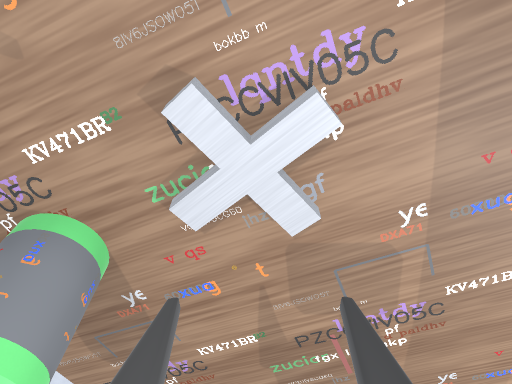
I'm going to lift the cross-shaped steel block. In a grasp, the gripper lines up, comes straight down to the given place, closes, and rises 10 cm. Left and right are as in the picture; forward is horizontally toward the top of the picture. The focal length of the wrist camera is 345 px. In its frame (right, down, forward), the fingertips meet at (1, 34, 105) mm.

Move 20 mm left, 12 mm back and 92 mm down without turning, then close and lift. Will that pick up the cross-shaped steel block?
No.
